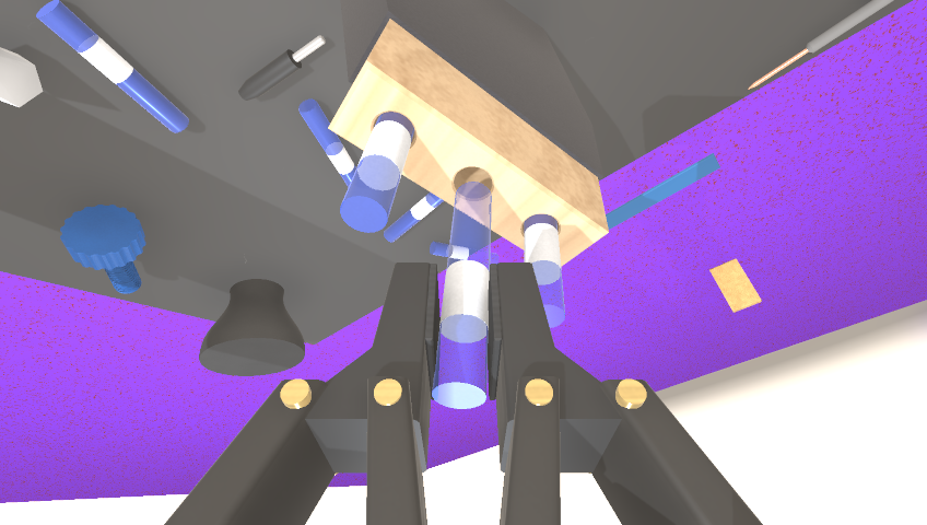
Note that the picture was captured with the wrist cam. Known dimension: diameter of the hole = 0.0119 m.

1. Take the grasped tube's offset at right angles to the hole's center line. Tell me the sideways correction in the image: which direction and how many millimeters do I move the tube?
Left, 0.6 mm
